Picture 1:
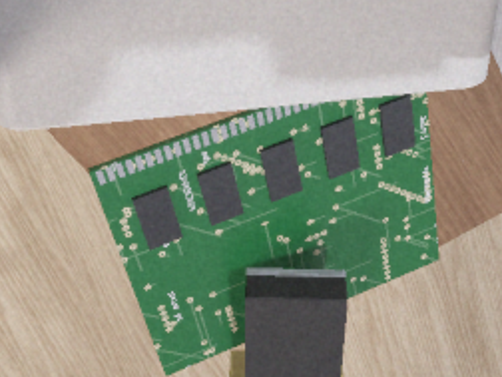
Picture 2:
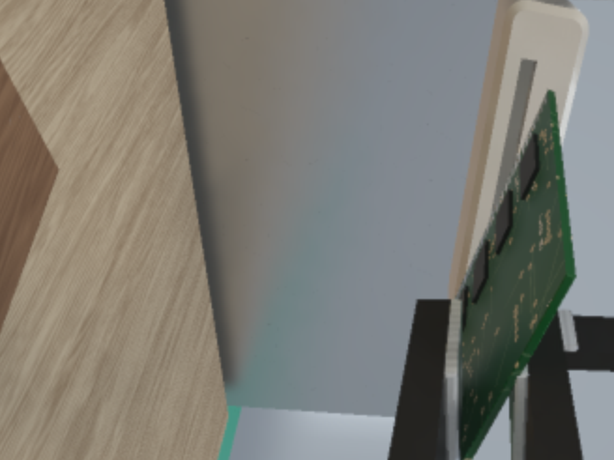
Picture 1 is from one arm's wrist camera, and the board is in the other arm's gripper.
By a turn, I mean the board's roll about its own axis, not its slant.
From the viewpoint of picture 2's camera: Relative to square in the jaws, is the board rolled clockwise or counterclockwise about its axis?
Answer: Clockwise
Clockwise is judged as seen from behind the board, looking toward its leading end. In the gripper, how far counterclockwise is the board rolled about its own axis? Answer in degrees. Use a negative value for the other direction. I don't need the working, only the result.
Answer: -20
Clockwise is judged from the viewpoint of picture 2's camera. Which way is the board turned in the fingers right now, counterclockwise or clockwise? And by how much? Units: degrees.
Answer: 20° clockwise
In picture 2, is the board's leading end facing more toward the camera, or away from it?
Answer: Away
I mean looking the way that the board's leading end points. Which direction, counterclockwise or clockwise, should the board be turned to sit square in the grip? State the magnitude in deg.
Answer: 20° counterclockwise
